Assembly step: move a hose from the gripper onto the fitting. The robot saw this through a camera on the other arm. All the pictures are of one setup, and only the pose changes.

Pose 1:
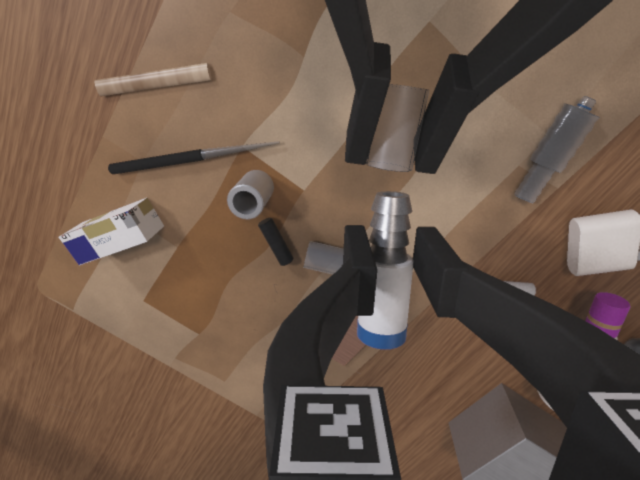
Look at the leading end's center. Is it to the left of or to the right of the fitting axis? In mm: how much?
Left, 2.6 mm
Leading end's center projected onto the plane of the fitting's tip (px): [385, 192]
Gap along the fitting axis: 9.9 mm

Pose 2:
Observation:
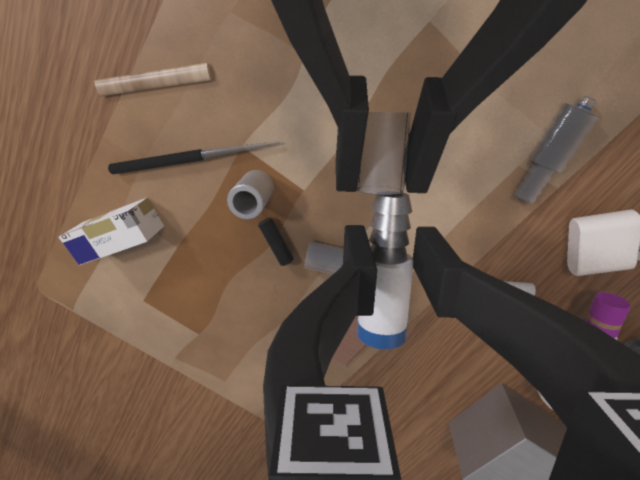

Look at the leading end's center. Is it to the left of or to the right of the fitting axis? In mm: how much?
Left, 5.0 mm
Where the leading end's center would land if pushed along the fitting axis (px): [379, 192]
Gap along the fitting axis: 1.0 mm

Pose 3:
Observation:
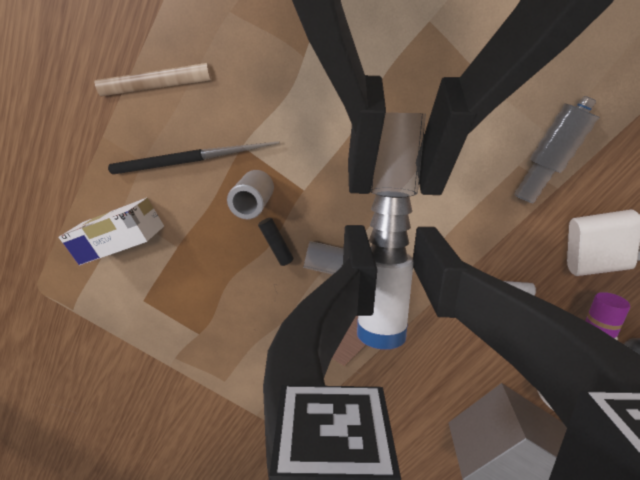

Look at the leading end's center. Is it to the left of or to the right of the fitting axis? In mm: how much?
0.0 mm
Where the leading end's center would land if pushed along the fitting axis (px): [392, 194]
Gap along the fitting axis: 0.9 mm

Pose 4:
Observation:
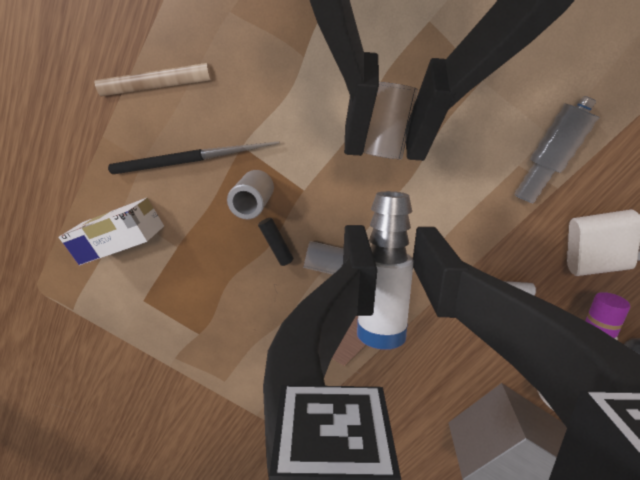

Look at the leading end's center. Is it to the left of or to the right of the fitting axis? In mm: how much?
Left, 5.8 mm
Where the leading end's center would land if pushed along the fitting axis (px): [379, 182]
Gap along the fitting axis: 11.7 mm

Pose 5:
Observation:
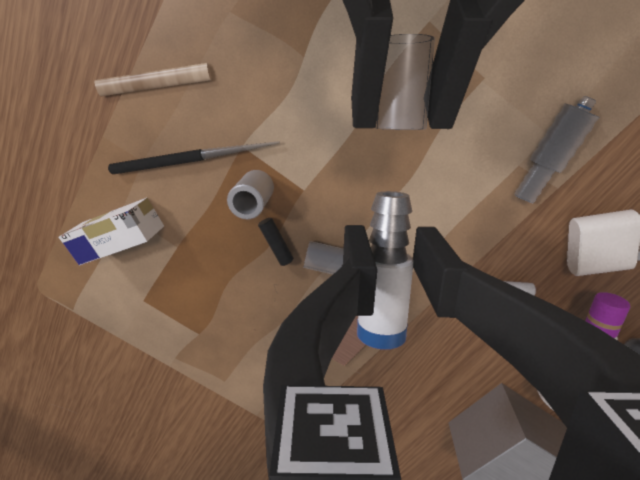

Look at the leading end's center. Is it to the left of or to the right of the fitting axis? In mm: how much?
Right, 0.6 mm
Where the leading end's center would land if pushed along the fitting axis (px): [394, 195]
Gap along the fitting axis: 24.0 mm

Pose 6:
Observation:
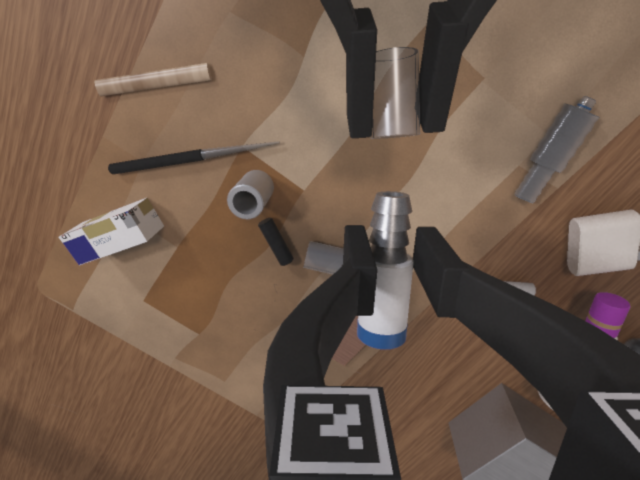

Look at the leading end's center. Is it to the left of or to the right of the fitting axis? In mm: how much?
Left, 0.9 mm
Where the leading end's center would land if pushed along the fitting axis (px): [390, 192]
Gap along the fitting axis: 20.9 mm

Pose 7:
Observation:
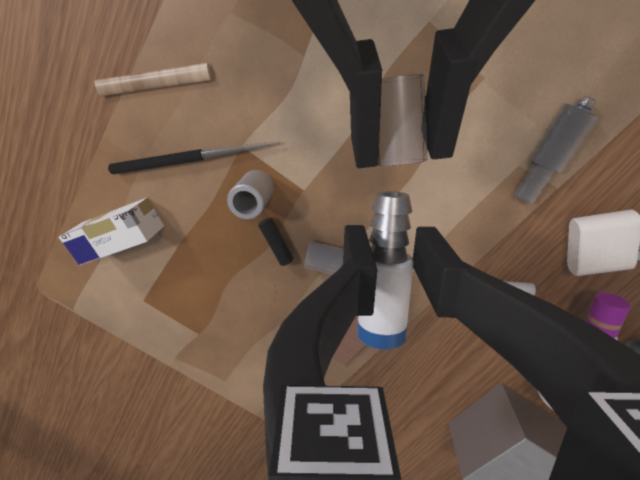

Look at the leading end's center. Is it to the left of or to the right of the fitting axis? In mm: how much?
Right, 2.2 mm
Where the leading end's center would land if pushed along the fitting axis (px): [398, 195]
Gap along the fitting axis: 12.2 mm

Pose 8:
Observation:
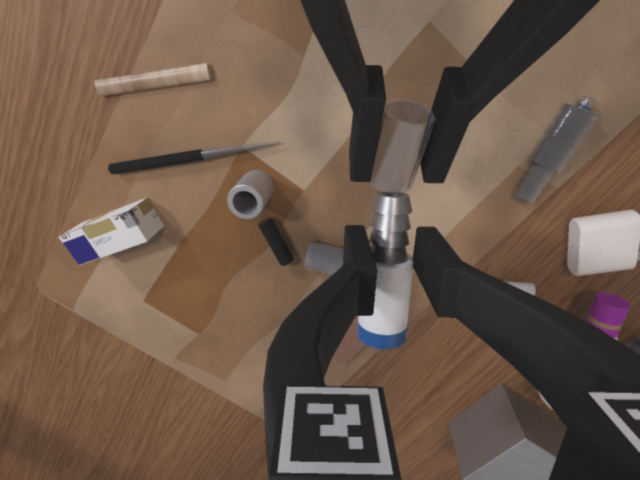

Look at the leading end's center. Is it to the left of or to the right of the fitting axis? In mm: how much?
Left, 1.8 mm
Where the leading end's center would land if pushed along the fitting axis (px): [388, 190]
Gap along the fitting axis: 4.4 mm
